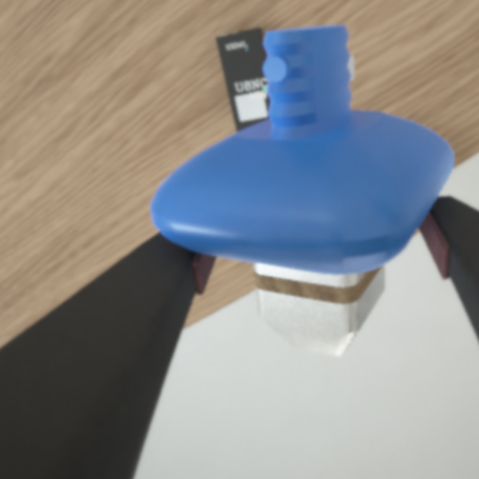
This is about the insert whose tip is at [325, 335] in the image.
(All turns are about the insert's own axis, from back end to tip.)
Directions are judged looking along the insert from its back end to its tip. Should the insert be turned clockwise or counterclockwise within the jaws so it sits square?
counterclockwise
